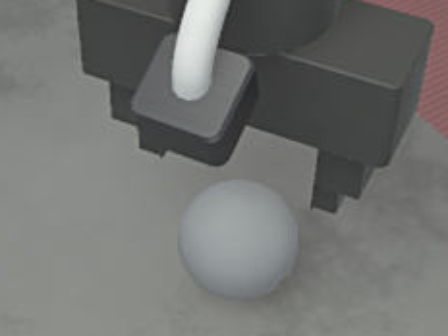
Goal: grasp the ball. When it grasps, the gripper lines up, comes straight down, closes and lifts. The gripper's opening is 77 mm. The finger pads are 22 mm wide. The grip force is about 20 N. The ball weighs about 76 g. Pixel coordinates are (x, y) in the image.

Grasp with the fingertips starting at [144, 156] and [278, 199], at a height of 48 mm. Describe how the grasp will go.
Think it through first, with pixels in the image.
Way in: a finger hits the ball at [272, 201].
Answer: A finger hits the ball on the way in.
